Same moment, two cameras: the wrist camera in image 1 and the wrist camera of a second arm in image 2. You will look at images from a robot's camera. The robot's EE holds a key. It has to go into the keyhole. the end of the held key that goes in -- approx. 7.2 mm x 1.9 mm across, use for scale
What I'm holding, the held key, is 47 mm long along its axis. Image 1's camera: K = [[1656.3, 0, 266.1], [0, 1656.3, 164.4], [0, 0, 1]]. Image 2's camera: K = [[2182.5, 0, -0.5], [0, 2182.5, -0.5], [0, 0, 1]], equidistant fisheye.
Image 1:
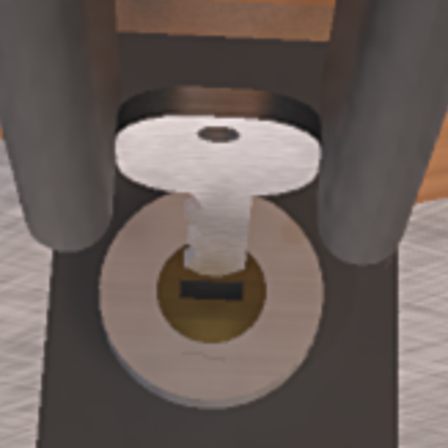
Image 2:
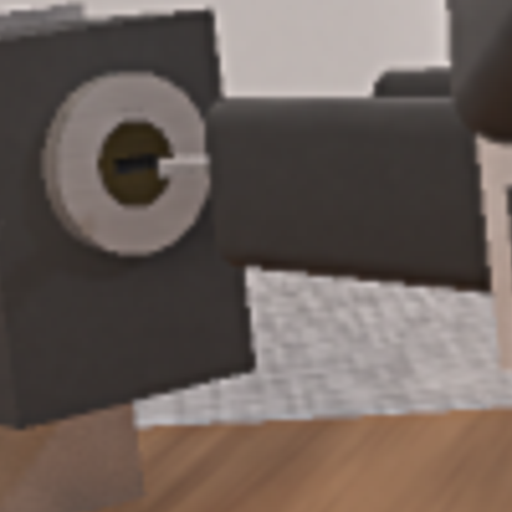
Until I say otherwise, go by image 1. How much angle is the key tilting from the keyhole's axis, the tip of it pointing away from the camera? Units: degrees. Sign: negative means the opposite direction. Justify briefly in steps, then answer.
If it were straight, the key would be seen about 18° from end-on
It's seen about 18° from end-on
Its back end leans 18 - 18 = 0°
Final answer: 0

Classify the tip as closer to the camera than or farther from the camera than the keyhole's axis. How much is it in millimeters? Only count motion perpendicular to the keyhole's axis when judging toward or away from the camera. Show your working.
Image 1: tip at (212, 267), keyhole at (211, 290)
Image 2: tip at (167, 165), keyhole at (136, 163)
Let g be the gap along the axis, d the offset away from image 1's camera, and s the offset to the right in image 1
s ≈ 0.0 mm
In image 1 it looks 2.6 mm out along the axis: 0.3 g + 0.95 d = 2.6
In image 2 it looks 4.5 mm out along the axis: 0.53 g + 0.15 d - 0.83 s = 4.5
Solving: g = 8.5 mm, d = 0.1 mm
Final answer: 0.1 mm farther
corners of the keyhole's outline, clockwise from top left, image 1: (180, 279), (243, 282), (243, 301), (179, 298)
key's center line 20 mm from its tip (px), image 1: (215, 207)
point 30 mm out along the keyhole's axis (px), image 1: (215, 202)
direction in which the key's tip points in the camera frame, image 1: [-0.04, 0.37, 0.93]
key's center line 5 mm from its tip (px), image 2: (186, 165)
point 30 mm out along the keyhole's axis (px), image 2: (254, 167)
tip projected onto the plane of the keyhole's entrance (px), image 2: (136, 164)
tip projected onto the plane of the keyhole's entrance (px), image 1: (211, 290)
